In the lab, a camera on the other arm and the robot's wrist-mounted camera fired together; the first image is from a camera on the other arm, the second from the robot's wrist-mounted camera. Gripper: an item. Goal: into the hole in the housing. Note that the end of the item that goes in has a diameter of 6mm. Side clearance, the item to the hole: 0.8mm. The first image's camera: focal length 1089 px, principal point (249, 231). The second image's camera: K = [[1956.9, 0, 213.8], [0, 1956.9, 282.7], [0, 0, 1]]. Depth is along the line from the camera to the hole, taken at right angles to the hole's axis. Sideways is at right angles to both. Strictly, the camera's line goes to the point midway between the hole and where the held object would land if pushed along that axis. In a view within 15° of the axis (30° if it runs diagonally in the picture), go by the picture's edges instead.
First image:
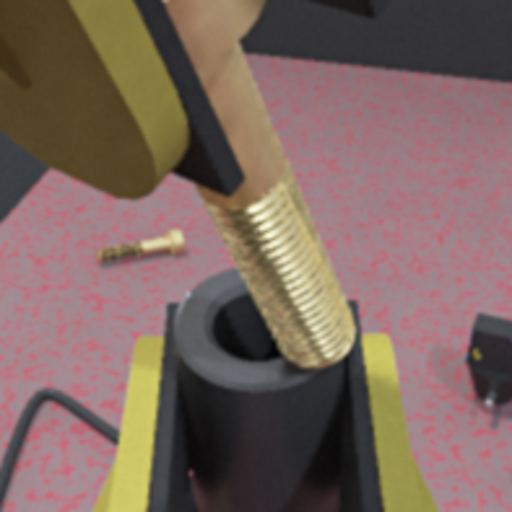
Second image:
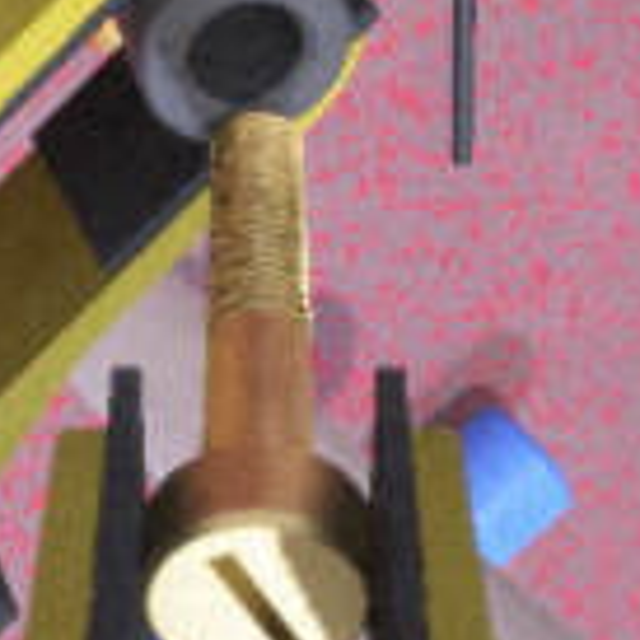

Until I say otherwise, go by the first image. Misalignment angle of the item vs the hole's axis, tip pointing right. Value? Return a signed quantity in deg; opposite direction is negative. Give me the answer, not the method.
14

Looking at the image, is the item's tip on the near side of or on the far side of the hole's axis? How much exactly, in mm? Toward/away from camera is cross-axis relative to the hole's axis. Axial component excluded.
3.5 mm to the near side

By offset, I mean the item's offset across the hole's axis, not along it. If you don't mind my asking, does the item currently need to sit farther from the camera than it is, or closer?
farther

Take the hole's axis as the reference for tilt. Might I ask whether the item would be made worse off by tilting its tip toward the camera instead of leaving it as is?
No

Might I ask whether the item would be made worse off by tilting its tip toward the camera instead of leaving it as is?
No

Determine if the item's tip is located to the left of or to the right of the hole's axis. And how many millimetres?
4.5 mm right

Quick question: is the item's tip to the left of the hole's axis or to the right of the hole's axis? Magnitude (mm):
4.5 mm right

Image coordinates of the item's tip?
(317, 335)

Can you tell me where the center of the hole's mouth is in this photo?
(259, 320)

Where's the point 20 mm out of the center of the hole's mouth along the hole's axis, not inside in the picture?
(248, 118)

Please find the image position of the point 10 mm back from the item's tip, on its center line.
(283, 261)

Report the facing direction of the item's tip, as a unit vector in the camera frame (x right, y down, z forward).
[0.29, 0.58, 0.76]

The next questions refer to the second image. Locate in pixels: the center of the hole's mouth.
(248, 58)

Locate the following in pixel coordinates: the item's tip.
(257, 149)

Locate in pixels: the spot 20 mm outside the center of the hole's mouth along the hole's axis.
(351, 268)

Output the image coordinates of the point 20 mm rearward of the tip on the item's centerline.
(257, 351)

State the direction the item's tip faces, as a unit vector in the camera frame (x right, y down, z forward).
[0.02, -0.61, 0.79]

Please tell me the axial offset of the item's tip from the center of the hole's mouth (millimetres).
2.0

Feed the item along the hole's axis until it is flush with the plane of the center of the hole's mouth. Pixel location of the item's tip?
(248, 131)

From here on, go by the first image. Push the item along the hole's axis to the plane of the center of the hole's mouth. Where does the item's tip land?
(317, 353)

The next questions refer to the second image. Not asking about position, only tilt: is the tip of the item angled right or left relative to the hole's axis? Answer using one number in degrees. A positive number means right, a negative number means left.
13

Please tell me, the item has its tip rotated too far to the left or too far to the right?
Too far to the right.

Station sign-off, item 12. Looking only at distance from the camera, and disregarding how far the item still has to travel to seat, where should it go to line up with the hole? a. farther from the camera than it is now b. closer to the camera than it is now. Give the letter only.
b
